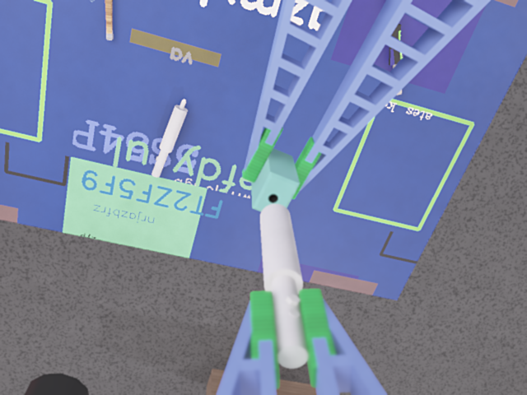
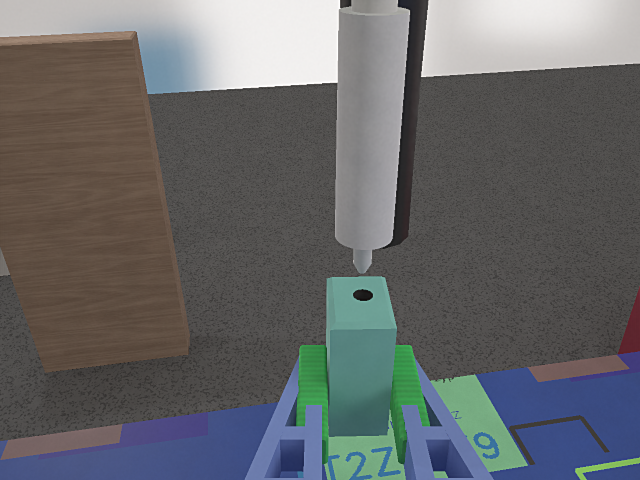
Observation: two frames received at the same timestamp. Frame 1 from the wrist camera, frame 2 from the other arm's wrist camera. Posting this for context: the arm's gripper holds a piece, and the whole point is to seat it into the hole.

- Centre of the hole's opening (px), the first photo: [273, 198]
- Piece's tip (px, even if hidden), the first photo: [273, 206]
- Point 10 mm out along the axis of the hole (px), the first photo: [274, 209]
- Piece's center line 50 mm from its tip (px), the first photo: [283, 283]
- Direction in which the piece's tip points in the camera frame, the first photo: [-0.04, -0.45, 0.89]
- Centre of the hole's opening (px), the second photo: [363, 295]
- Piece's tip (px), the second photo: [361, 271]
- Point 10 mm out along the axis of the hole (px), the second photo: [364, 255]
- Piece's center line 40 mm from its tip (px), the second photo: [370, 78]
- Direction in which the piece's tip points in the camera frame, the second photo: [0.00, 0.87, 0.50]
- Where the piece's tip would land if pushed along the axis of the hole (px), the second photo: [360, 292]
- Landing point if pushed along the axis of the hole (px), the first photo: [273, 200]

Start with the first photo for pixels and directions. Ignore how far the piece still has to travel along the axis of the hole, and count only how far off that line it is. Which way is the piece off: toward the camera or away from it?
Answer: Away from the camera, 1.0 mm.

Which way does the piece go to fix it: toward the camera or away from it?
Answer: Toward the camera, 1.0 mm.
